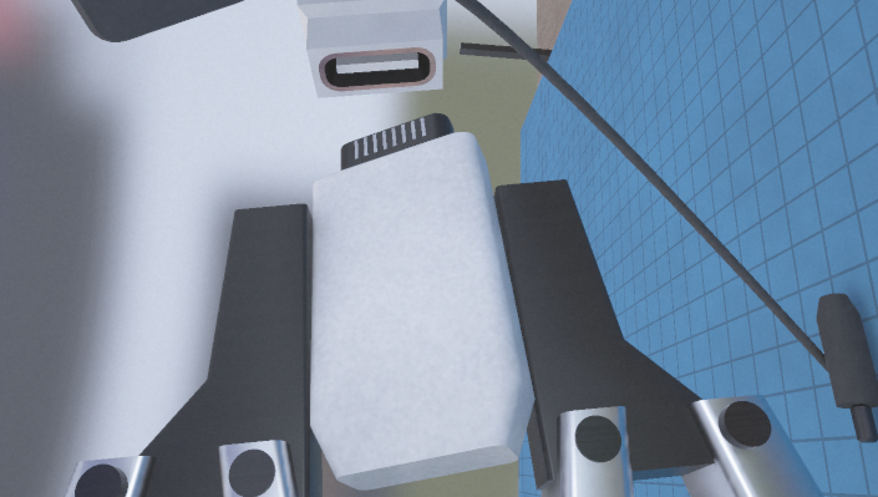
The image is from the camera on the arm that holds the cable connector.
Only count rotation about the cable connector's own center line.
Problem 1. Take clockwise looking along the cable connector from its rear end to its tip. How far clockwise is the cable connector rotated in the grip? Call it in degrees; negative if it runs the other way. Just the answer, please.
-19
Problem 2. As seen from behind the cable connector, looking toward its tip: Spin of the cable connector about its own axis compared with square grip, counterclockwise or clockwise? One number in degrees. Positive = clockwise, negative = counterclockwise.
-19
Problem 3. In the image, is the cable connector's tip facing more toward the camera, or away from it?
away
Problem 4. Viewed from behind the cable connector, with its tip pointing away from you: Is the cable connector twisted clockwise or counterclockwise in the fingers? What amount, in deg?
counterclockwise, 19 deg
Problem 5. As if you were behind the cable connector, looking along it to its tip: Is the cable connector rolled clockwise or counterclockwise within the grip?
counterclockwise
